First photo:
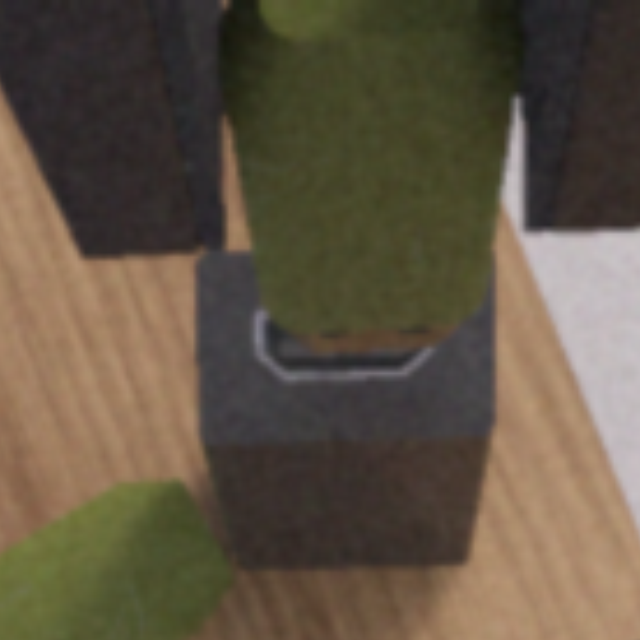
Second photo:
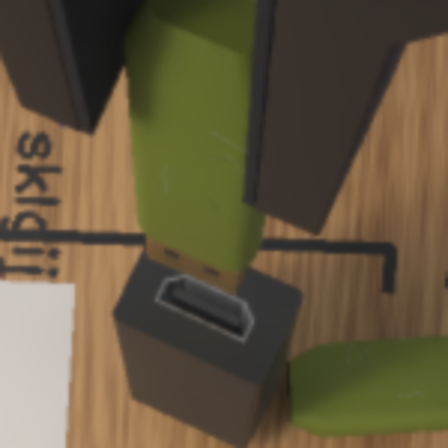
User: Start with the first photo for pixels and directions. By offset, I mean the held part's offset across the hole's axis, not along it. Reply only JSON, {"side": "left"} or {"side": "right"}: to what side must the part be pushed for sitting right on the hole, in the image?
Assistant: {"side": "left"}
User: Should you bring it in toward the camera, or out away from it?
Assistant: Out away from it
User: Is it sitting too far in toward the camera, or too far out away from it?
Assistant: Too far in toward the camera
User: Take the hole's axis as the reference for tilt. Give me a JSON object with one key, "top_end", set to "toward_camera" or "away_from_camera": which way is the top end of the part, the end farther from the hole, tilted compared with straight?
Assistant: {"top_end": "toward_camera"}
